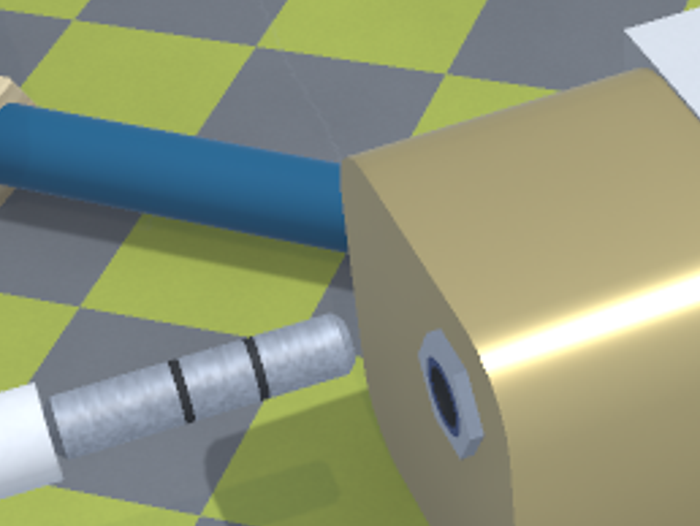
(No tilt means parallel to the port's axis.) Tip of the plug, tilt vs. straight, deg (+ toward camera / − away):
5°
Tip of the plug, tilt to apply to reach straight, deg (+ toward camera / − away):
-5°
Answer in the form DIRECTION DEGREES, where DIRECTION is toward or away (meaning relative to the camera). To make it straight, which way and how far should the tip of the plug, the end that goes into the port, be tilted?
away 5
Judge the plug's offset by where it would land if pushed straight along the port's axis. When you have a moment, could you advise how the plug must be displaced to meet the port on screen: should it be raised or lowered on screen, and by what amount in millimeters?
Lowered, 8 mm
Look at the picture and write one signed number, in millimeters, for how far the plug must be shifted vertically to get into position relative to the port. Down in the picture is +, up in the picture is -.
+8 mm
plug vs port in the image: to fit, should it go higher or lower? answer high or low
low
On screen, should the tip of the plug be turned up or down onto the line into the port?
up
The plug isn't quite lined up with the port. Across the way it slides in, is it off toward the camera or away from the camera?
toward
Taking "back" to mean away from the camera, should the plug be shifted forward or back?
back
